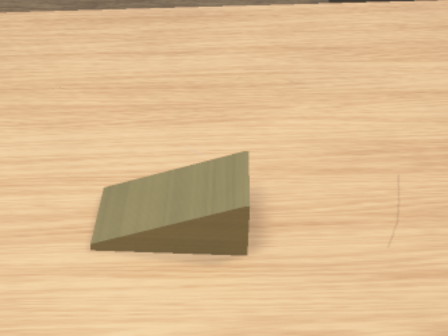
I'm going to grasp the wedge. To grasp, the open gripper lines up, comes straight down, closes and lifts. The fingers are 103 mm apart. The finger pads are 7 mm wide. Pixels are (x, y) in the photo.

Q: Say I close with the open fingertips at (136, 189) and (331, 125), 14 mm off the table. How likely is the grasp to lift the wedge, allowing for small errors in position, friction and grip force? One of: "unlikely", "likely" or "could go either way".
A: unlikely
